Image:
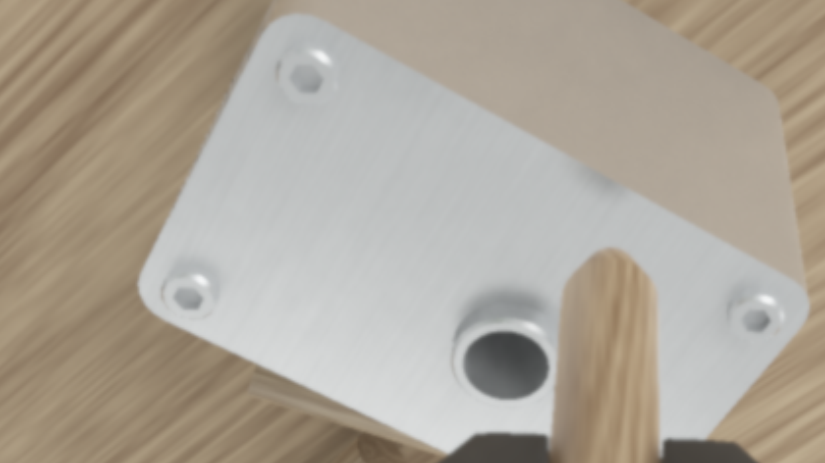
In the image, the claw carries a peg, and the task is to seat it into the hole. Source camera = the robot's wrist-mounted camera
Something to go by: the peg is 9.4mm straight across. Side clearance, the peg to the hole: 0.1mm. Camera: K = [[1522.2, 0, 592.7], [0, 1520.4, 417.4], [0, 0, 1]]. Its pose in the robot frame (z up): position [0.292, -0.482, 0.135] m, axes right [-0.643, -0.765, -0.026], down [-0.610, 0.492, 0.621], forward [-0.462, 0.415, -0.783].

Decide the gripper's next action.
Shift the peg 10 mm to the left and 18 mm away from the viewer. Then slide it straight in.
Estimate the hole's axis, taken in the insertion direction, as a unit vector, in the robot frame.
[0.00, 0.00, -1.00]
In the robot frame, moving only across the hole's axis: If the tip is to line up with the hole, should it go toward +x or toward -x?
-x
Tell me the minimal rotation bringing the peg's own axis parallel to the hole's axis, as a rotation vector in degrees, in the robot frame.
[0, 0, 0]
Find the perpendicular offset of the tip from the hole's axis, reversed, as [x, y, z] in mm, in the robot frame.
[-5.7, 19.8, 0.0]
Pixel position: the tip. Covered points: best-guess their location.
(610,268)
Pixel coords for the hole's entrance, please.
(506,366)
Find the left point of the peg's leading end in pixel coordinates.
(585,266)
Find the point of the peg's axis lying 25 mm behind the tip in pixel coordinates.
(605,426)
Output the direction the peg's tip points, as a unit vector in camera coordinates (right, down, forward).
[0.03, -0.62, 0.78]
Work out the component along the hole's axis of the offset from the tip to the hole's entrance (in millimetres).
7 mm
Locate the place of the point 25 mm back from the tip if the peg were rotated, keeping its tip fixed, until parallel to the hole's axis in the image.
(605,426)
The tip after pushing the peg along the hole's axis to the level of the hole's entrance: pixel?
(611,234)
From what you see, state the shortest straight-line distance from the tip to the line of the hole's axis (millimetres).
21 mm
